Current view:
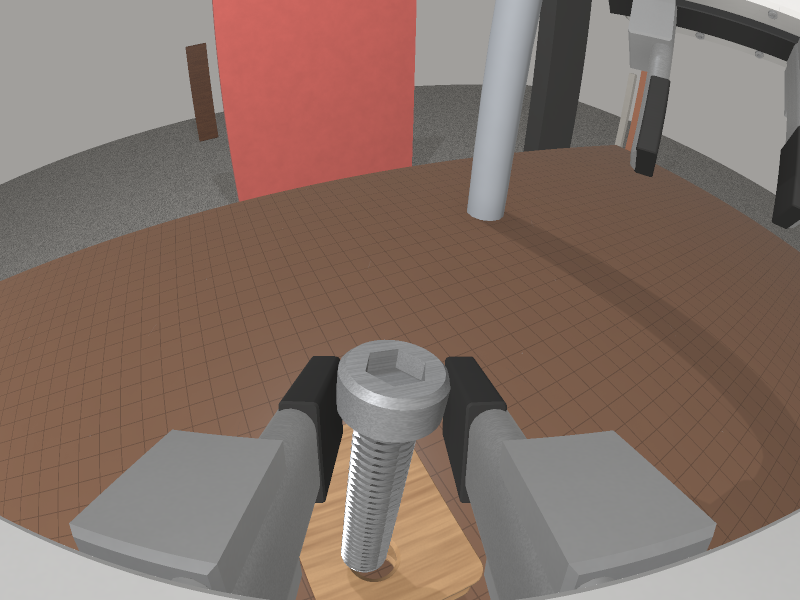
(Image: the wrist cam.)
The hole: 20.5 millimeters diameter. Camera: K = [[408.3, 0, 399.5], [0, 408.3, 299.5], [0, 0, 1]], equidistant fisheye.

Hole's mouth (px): (373, 557)
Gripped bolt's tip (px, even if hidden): (363, 554)
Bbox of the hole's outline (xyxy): [351, 537, 396, 578]
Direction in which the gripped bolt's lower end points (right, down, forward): [-0.14, 0.89, 0.43]
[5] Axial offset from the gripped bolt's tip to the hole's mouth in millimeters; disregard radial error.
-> Can't tell exactly when looking along the axis: probably 1 to 22 mm. A side view would settle it.
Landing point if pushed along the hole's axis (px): (364, 560)
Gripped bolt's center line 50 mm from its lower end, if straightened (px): (354, 516)
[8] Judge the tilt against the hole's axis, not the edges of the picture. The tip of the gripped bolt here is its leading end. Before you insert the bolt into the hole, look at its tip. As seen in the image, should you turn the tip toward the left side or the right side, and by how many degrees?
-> The right side, 7 degrees
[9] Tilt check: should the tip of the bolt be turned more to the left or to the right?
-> right
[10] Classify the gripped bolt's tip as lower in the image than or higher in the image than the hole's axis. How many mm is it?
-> Lower, 1.6 mm
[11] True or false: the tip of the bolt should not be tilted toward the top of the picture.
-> False
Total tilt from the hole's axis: 16 degrees
